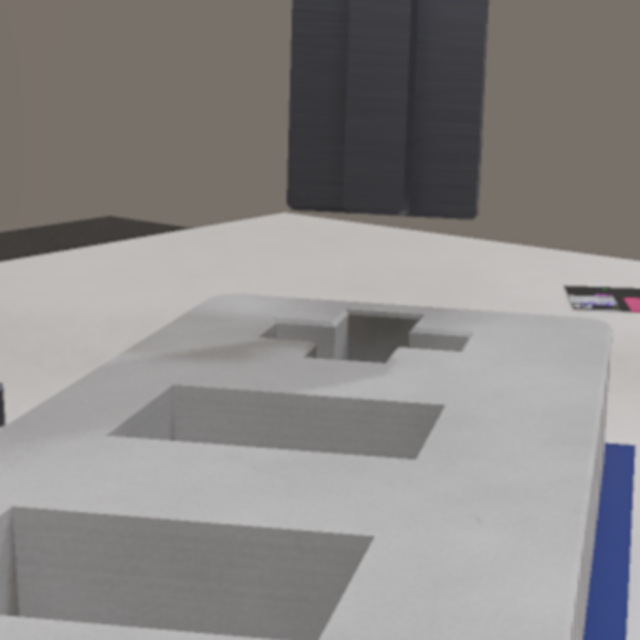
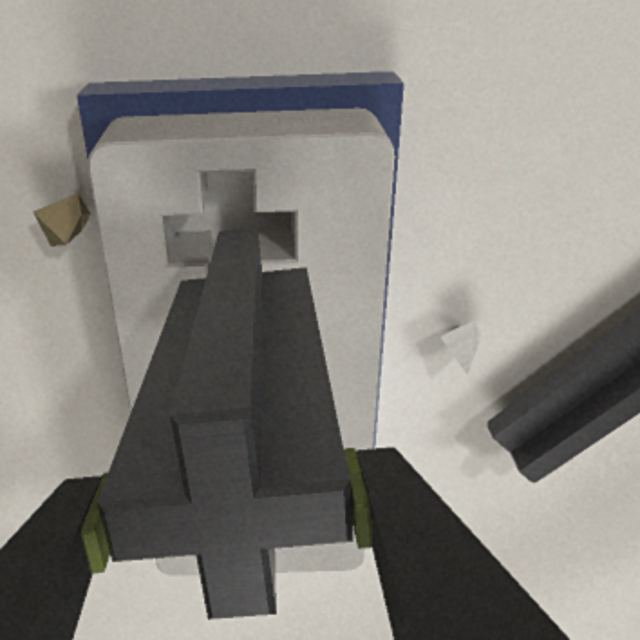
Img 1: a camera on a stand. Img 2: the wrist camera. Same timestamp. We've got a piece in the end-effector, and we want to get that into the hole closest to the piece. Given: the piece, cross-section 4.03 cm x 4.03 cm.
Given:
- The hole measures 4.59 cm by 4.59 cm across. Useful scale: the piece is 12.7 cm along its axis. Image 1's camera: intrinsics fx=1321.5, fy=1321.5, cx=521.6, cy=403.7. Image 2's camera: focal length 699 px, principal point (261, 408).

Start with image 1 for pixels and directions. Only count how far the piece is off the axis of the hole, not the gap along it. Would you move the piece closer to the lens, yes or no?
No
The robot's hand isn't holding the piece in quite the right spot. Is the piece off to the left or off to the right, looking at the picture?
It's off to the right.
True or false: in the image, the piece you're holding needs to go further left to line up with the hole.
True
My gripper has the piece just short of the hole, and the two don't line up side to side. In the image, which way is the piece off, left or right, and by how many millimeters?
Right, 4.0 mm
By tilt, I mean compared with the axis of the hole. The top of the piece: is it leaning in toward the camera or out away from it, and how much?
Out away from the camera, 9 degrees
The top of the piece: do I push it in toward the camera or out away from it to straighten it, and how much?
In toward the camera, 9 degrees
